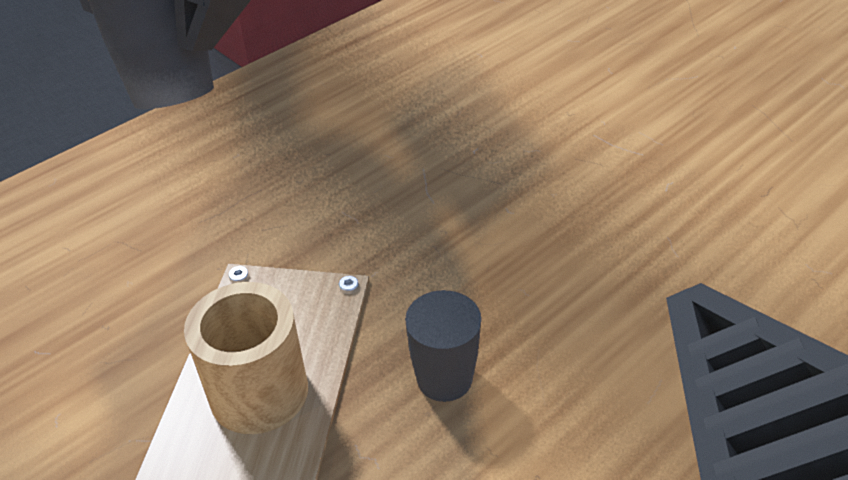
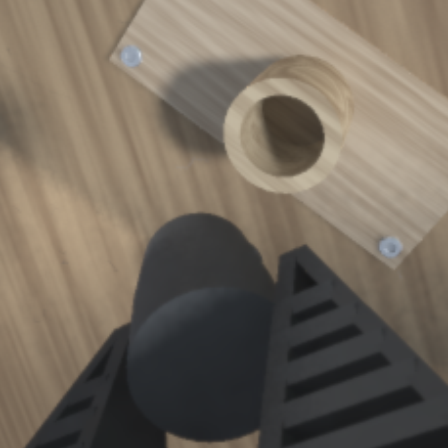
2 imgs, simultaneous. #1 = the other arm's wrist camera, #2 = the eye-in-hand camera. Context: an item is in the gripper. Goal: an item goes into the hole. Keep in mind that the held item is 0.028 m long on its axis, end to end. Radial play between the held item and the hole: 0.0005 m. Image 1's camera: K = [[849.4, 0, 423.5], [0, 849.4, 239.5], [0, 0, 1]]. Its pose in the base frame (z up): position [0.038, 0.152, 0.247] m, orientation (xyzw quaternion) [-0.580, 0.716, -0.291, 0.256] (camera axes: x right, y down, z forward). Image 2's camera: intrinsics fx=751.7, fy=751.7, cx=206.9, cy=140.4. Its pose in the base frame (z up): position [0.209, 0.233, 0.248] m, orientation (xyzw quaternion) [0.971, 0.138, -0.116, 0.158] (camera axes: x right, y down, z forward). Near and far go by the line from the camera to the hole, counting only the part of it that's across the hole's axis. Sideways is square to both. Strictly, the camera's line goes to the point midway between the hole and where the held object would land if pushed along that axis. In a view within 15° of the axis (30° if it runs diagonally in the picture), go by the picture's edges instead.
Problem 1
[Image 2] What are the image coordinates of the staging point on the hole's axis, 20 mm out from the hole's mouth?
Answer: [265, 161]
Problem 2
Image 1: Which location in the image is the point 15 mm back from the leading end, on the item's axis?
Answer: [152, 23]
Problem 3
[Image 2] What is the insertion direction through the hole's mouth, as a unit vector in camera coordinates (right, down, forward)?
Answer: [0.27, -0.27, 0.92]
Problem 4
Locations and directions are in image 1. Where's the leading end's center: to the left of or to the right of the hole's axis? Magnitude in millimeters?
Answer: Left, 0.2 mm
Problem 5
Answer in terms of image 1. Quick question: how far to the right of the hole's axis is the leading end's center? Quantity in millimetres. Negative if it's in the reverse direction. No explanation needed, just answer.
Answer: -0.2
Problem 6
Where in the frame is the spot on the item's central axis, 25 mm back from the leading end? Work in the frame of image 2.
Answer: [214, 355]
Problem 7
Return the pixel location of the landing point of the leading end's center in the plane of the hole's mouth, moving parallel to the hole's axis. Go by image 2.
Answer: [281, 135]
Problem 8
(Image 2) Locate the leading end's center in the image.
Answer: [197, 263]
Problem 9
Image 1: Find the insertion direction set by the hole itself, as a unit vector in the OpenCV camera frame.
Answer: [0.03, 0.71, 0.70]
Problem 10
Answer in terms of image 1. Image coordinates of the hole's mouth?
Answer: [239, 321]
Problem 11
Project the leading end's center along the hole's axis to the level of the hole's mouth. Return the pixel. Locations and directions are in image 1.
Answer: [238, 321]
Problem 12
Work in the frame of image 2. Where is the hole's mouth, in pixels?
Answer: [281, 136]
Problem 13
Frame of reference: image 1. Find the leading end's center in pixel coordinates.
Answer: [174, 96]
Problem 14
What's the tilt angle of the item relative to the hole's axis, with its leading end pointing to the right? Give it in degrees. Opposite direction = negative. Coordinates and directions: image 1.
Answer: +1
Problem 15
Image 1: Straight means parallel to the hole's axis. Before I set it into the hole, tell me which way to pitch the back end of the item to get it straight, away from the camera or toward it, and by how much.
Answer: Toward the camera by 21°
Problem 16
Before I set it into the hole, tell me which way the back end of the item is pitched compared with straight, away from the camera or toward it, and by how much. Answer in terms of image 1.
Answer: Away from the camera by 21°
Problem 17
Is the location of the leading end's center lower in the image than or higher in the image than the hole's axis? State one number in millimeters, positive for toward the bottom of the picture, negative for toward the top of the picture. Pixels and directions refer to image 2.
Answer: -0.2
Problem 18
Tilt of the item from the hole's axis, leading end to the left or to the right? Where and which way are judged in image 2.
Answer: Left
